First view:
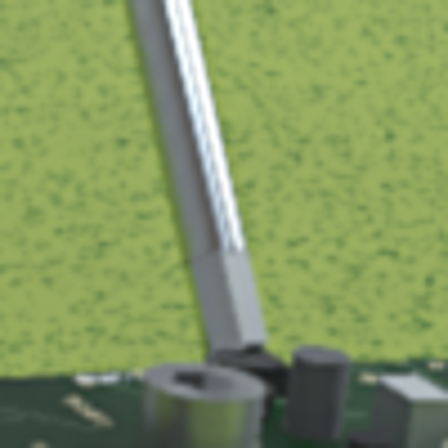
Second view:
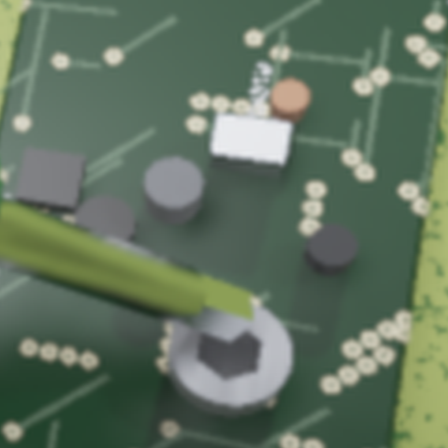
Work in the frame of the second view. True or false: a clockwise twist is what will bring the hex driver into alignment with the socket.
True

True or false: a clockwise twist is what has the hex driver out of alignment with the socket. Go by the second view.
False

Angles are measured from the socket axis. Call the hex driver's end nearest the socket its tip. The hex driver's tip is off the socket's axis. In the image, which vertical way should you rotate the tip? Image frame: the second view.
Up

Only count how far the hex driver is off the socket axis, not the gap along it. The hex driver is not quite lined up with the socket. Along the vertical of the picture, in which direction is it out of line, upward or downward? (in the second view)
Upward

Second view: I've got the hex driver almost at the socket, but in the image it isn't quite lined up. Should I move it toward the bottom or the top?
bottom

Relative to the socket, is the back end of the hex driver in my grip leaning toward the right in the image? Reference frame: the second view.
No

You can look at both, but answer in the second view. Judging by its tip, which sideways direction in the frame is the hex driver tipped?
Right

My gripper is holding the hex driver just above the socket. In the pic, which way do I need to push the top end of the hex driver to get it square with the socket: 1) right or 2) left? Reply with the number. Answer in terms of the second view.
1
